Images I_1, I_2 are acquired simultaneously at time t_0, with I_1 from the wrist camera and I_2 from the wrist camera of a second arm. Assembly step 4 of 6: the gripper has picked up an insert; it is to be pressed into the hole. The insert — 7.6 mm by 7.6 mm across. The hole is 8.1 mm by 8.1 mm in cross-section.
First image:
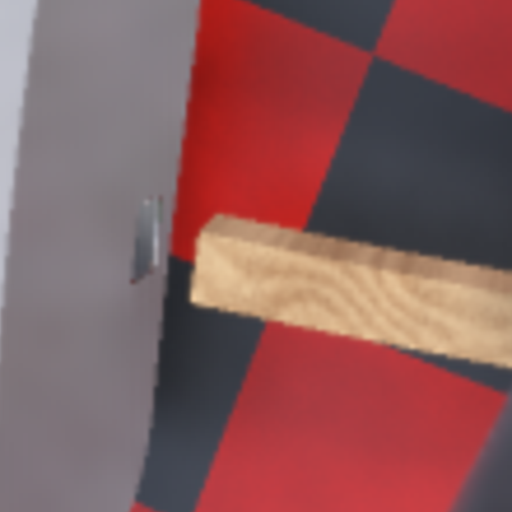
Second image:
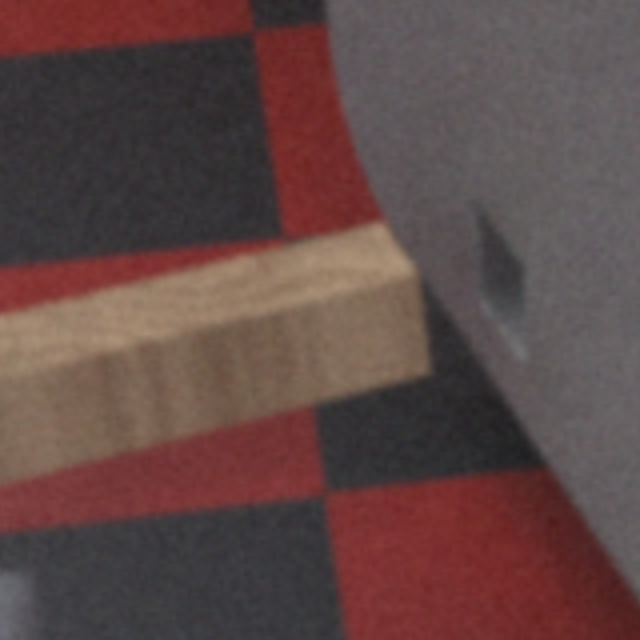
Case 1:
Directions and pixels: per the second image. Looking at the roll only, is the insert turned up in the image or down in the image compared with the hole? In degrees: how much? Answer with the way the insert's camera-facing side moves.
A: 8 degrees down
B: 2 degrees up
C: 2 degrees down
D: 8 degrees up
D
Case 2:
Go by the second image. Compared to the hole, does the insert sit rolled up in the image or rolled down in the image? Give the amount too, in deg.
Up, 8 degrees
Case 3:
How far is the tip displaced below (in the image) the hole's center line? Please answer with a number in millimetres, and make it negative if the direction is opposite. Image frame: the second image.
-1
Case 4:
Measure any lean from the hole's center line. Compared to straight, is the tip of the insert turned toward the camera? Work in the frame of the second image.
Yes
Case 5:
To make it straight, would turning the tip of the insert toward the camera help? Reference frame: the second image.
No
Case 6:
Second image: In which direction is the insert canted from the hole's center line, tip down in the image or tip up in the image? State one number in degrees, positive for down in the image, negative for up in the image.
1
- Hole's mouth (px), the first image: (147, 238)
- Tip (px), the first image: (204, 257)
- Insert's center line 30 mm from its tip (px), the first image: (489, 315)
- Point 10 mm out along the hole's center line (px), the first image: (239, 254)
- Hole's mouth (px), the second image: (499, 281)
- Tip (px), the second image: (406, 297)
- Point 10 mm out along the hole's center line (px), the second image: (359, 319)
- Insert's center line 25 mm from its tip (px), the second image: (35, 391)
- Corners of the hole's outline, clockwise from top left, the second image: (474, 199), (522, 266), (524, 362), (477, 295)
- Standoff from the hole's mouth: 6 mm
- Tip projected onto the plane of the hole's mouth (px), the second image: (494, 273)
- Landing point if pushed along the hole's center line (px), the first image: (146, 247)
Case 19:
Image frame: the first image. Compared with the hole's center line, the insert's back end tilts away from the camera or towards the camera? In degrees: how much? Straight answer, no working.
Away, 1 degree
